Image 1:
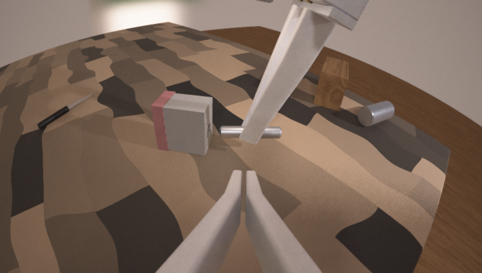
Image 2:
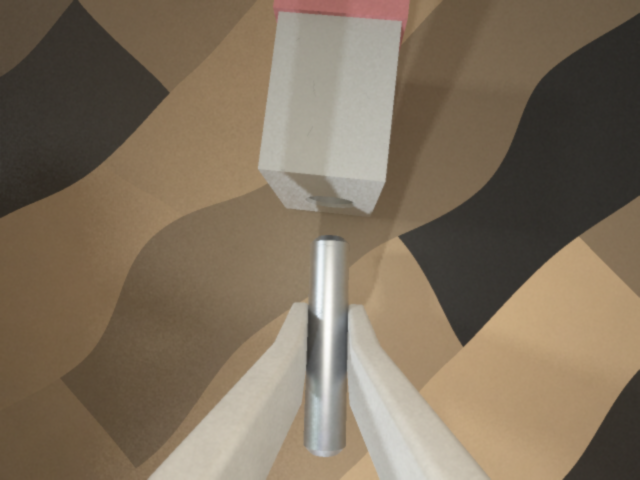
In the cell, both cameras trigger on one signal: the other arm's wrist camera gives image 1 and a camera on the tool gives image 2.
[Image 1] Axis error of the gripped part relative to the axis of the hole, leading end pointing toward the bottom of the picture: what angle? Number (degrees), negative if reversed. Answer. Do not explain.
7

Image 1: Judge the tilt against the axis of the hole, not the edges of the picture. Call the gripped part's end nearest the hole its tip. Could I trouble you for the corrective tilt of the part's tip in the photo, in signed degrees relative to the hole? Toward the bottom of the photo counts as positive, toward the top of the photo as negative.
-7°

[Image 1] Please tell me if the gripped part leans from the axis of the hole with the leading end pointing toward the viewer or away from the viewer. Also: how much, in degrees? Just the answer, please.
toward, 1°

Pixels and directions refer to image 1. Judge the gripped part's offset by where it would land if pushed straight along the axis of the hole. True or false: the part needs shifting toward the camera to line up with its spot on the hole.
True

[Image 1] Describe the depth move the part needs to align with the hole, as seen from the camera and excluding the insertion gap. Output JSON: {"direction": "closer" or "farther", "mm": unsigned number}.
{"direction": "closer", "mm": 0.9}
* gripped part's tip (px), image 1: [219, 131]
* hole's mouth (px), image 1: [209, 130]
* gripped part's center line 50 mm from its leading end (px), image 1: [275, 132]
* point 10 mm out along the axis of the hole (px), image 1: [219, 132]
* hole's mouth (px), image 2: [330, 202]
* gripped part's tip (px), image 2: [330, 237]
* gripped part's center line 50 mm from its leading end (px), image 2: [324, 431]
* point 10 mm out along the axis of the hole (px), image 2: [326, 237]
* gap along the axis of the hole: 9.9 mm
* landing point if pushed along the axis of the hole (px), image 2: [334, 202]
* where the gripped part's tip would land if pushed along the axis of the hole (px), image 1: [209, 130]

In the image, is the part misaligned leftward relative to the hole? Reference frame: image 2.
No
